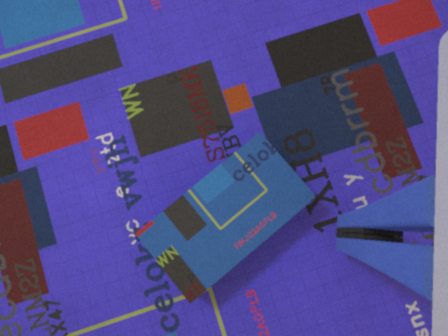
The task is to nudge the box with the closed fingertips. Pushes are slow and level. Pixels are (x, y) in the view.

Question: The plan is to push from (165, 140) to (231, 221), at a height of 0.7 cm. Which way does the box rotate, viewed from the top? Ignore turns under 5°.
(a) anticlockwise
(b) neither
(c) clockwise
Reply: b
